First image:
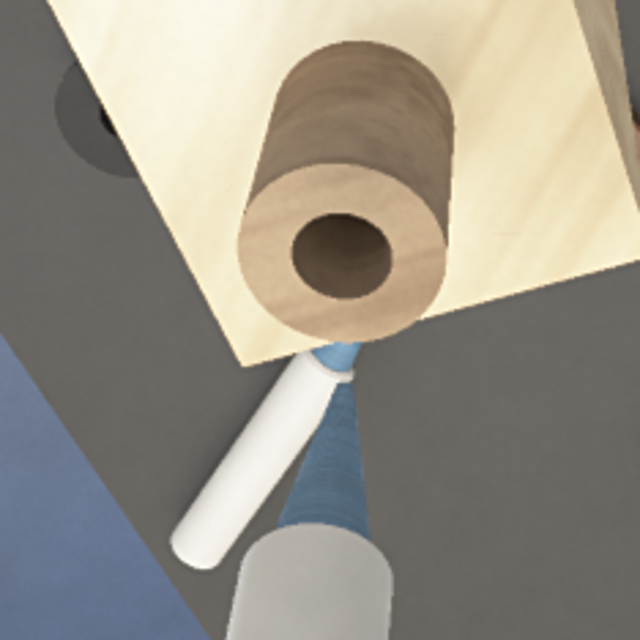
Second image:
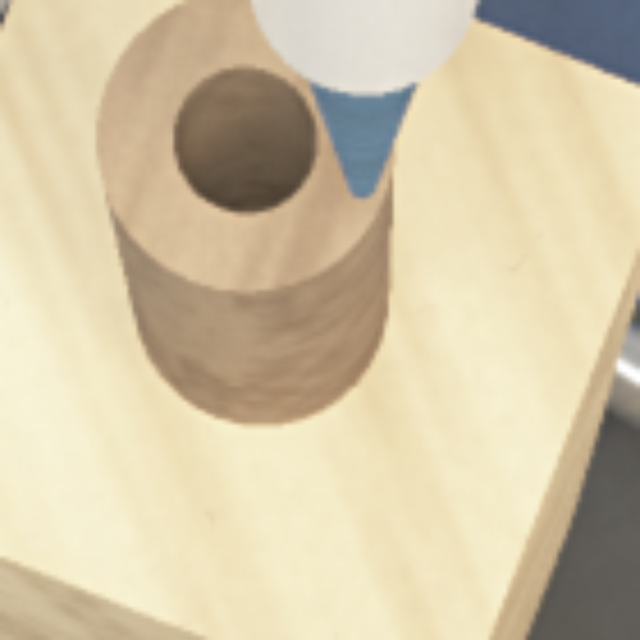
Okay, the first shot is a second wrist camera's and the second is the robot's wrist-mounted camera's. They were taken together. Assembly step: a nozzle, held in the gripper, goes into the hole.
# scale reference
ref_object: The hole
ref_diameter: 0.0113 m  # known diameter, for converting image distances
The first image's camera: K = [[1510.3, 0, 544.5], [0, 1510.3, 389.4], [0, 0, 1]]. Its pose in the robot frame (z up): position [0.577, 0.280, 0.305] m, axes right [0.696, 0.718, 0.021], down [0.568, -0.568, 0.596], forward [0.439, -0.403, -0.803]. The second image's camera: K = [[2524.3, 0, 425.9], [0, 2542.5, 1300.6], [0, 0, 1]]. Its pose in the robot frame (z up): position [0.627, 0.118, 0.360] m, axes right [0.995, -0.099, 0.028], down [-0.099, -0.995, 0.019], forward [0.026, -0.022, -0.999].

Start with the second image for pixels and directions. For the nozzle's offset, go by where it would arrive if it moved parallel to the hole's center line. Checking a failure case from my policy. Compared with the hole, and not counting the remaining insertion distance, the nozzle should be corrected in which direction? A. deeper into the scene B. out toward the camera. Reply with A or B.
A
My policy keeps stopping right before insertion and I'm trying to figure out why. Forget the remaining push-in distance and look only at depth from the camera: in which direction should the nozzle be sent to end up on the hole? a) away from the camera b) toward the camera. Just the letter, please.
a
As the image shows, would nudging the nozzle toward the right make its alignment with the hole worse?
Yes
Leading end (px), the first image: (344, 388)
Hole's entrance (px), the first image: (342, 257)
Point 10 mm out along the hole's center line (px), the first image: (334, 306)
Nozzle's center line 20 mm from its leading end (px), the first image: (327, 507)
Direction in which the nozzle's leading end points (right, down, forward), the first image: [-0.02, -0.60, 0.80]
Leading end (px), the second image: (362, 184)
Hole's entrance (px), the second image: (245, 140)
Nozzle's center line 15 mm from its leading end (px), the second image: (363, 91)
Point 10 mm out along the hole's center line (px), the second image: (239, 80)
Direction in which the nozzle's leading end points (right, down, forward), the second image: [-0.03, -0.02, 1.00]
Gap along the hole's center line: 9.1 mm
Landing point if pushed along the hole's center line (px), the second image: (362, 233)
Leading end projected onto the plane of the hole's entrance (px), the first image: (351, 341)
